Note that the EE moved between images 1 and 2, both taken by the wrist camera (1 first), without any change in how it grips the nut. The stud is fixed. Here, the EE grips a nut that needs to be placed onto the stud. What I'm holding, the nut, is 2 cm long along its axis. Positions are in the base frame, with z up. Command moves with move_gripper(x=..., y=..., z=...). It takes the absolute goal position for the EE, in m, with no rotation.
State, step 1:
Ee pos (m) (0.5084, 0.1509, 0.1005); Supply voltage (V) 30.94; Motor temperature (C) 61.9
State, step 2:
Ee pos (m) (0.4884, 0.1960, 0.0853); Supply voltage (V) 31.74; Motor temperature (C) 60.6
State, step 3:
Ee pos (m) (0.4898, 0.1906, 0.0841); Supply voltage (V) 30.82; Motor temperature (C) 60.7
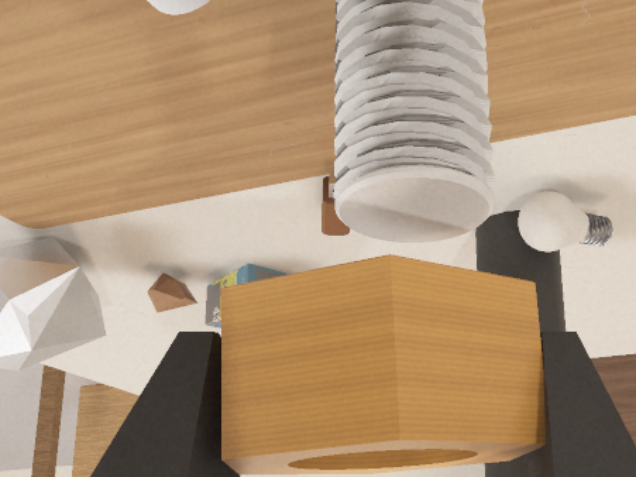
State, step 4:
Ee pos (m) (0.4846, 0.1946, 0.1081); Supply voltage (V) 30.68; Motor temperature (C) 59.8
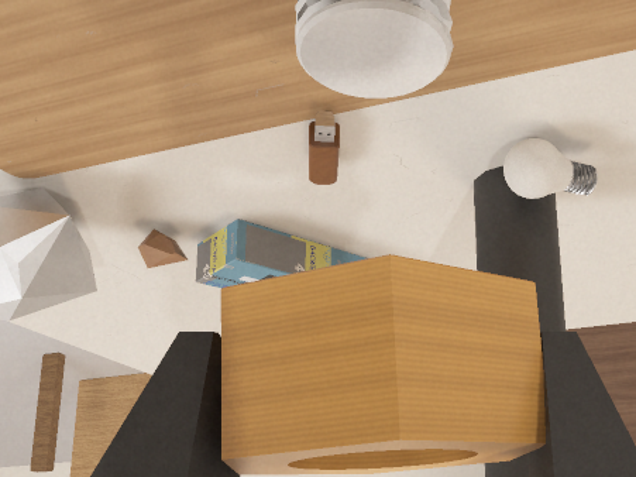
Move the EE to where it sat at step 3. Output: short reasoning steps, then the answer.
Now at (0.4846, 0.1946, 0.1081)
Move by (0.0052, -0.0040, -0.0240)
x: 0.4846 + 0.0052 = 0.4898
y: 0.1946 - 0.0040 = 0.1906
z: 0.1081 - 0.0240 = 0.0841
So: move_gripper(x=0.4898, y=0.1906, z=0.0841)
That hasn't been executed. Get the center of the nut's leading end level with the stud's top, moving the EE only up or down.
move_gripper(x=0.4846, y=0.1946, z=0.0685)
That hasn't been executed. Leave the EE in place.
move_gripper(x=0.4846, y=0.1946, z=0.1081)
